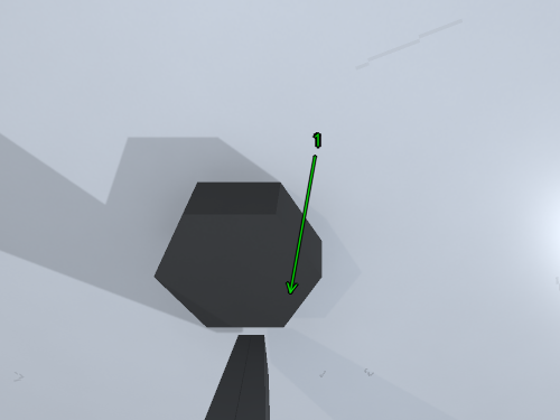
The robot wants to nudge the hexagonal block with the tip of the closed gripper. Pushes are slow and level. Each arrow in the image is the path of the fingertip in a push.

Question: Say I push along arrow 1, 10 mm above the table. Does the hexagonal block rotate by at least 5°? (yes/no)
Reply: yes
